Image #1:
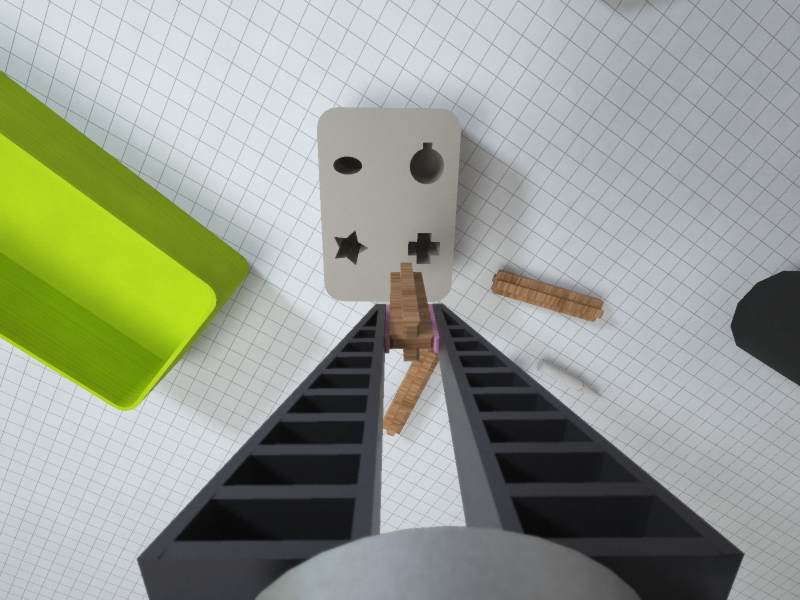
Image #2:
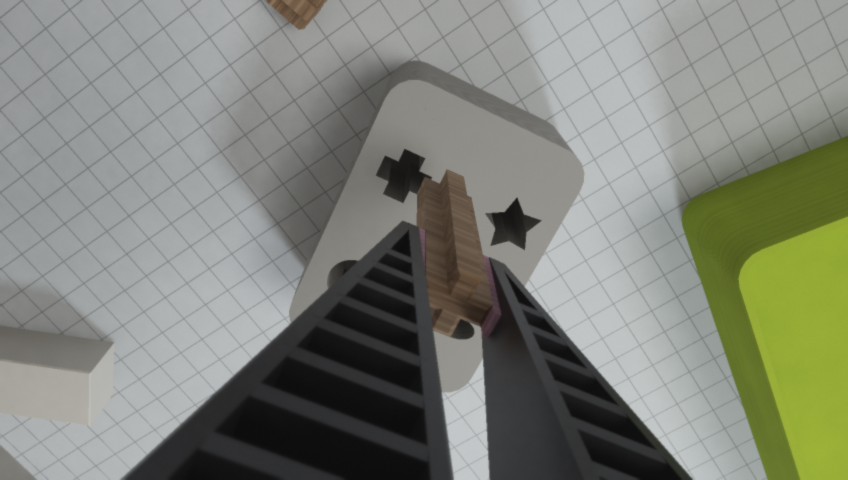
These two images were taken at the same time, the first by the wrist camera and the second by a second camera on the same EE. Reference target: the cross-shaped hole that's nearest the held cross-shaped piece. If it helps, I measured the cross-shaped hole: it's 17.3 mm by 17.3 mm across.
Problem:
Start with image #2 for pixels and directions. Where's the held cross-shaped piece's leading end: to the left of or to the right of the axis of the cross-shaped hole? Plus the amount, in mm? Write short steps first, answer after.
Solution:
Leading end at (444, 194), cross-shaped hole at (403, 176)
Gap along the axis ≈ 26.6 mm
Pushed straight in, it lands at (442, 169)
Its miss has a component of 38.1 px to the right
Scale that way ≈ 3.02 px/mm
Offset = 38.1 / 3.02 = 12.6 mm
Answer: 12.6 mm right
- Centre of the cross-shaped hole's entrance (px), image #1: (423, 248)
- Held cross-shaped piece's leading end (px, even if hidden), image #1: (405, 276)
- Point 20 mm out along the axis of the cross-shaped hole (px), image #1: (426, 258)
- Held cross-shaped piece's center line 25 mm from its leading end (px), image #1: (407, 293)
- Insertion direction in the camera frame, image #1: [0.00, -0.36, 0.93]
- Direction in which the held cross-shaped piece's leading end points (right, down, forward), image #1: [0.00, -0.36, 0.93]
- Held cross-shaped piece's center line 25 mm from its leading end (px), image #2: (446, 222)
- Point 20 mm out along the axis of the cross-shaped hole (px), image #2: (402, 194)
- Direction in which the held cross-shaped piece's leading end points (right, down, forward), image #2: [0.00, -0.36, 0.93]
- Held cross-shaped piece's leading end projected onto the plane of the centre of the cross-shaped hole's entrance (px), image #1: (404, 261)
